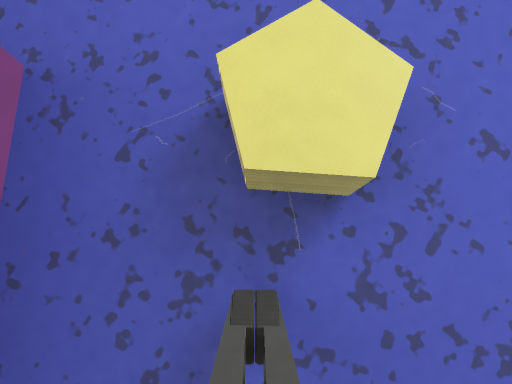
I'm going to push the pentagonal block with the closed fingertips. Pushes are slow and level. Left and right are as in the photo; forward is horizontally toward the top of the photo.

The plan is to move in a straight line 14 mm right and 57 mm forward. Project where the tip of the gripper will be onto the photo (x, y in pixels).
[292, 149]

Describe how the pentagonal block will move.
It slides along with almost no turn.

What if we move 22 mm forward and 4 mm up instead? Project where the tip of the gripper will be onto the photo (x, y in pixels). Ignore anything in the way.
[254, 242]
